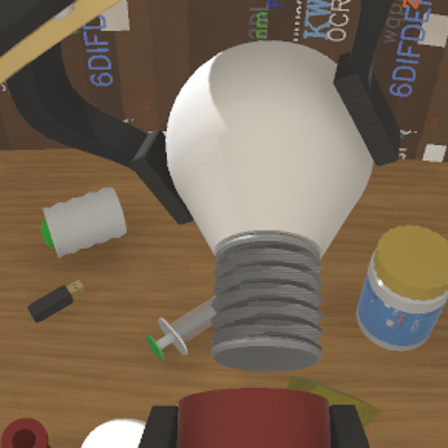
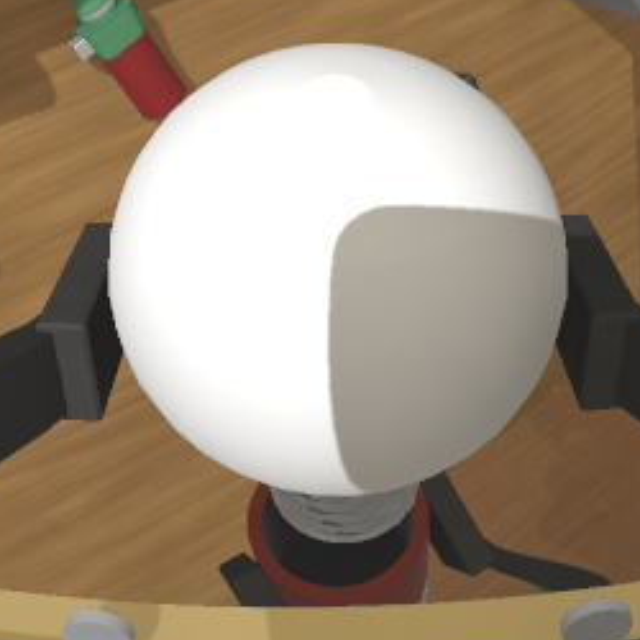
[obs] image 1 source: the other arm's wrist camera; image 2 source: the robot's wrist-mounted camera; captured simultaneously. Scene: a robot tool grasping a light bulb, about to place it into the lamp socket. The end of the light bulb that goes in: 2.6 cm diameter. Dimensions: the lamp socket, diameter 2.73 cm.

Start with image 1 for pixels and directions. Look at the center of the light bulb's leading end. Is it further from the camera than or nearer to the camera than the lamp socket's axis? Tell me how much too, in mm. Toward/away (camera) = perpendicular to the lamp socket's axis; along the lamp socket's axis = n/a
Further, 1.2 mm
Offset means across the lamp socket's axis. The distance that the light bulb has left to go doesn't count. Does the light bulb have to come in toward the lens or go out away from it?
in
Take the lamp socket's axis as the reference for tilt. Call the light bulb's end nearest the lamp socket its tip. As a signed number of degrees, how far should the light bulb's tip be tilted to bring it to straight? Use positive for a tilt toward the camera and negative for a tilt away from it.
+2°
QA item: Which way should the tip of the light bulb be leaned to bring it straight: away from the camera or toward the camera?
The tip should be leaned 2° toward the camera.
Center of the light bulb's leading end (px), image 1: [266, 360]
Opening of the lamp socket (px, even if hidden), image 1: [253, 405]
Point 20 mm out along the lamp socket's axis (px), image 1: [253, 319]
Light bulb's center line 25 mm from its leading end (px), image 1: [268, 258]
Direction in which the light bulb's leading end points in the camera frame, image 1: [-0.02, 0.93, -0.38]
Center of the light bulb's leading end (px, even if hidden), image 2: [343, 479]
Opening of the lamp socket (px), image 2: [337, 518]
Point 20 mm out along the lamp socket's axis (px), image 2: [329, 468]
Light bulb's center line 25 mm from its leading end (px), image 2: [341, 408]
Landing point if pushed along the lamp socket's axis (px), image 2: [346, 505]
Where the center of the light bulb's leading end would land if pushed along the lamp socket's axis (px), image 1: [266, 406]
